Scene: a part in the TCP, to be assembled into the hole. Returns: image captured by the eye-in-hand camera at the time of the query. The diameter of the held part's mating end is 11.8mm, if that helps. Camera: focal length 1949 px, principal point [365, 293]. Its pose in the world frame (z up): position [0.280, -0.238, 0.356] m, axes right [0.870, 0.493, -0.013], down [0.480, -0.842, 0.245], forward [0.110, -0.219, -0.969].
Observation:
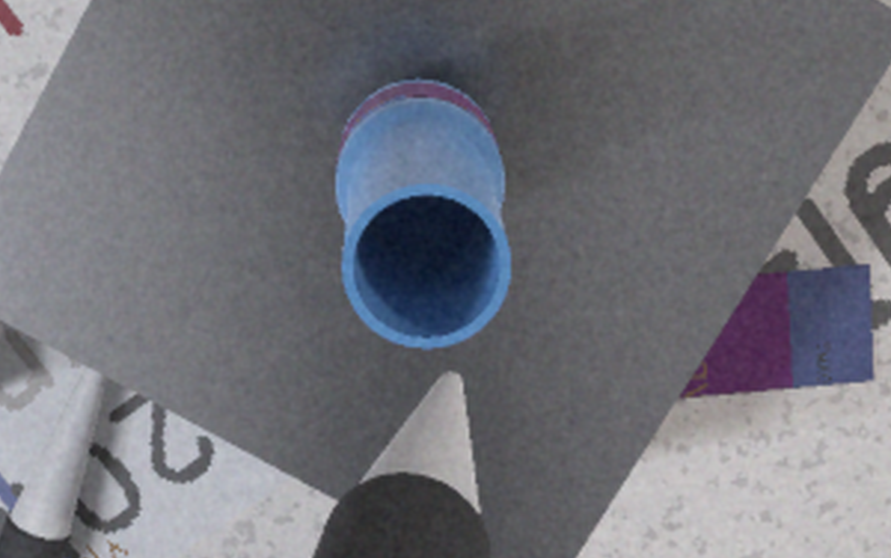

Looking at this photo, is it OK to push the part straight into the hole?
Not yet. Swing the part's rear end 6° to the right, pivoting on its tip. Then push it straight in.

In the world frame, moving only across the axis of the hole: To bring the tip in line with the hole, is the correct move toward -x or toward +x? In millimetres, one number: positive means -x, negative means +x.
2.2

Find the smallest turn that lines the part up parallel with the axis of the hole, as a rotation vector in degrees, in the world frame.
[-4, 5, 0]

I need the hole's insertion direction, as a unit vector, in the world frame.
[0.00, 0.00, -1.00]

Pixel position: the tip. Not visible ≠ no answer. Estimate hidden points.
[450, 383]

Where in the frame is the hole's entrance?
[426, 266]

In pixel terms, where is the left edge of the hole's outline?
[353, 266]

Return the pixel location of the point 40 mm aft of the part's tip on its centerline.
[409, 537]

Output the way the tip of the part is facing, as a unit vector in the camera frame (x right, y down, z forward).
[0.12, -0.25, 0.96]

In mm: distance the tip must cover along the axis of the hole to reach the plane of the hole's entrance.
Unclear when looking along the axis: probably 29 to 52 mm. A look from the side would settle it.

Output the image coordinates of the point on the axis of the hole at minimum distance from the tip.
[434, 367]

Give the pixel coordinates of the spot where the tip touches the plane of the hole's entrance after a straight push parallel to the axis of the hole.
[439, 280]
